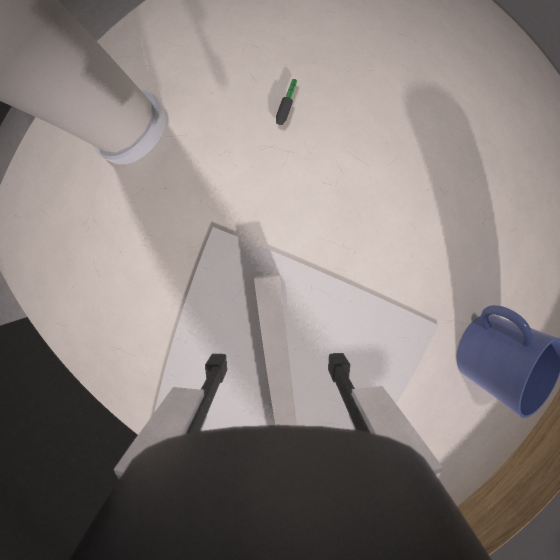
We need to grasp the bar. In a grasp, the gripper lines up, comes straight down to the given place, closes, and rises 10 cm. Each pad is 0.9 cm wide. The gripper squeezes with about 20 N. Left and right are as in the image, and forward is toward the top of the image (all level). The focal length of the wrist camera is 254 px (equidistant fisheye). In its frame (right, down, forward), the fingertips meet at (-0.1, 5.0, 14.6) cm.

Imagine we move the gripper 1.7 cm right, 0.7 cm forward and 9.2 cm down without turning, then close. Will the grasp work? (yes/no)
no
